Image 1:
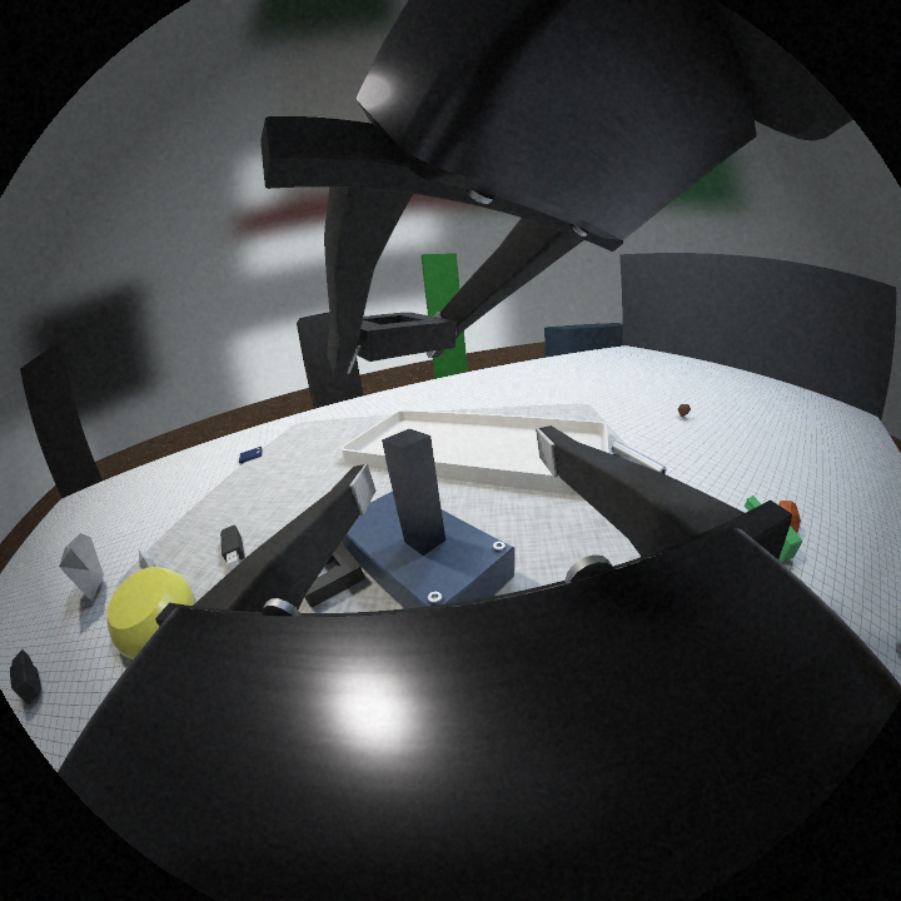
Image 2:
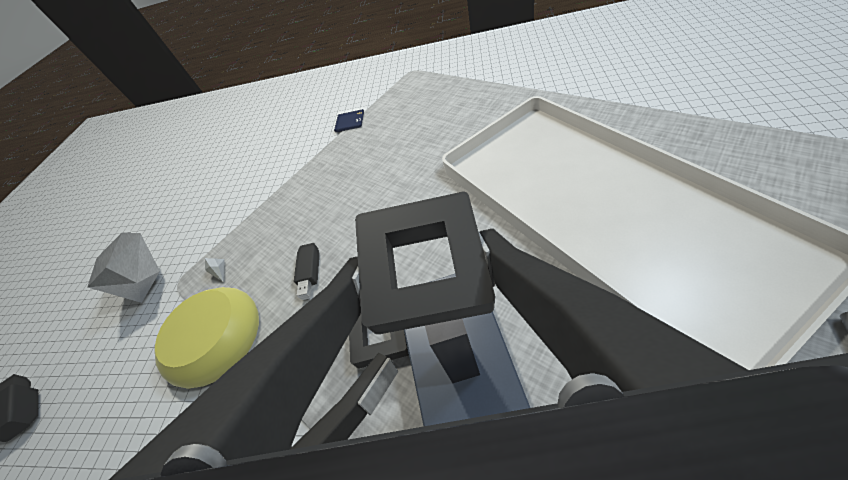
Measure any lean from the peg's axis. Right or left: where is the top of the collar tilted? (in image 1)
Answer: right

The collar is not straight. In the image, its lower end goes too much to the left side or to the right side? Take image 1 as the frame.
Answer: left

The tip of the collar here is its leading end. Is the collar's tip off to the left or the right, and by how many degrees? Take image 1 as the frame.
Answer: The left, 7°

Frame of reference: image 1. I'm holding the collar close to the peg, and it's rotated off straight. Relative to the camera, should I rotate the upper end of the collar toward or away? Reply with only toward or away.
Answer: away

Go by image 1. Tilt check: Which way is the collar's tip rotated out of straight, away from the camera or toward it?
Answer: The tip is rotated 7° away from the camera.

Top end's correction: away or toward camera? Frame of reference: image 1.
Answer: away

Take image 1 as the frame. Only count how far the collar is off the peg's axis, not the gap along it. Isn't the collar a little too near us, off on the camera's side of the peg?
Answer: No

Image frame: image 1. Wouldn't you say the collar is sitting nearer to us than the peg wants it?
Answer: No
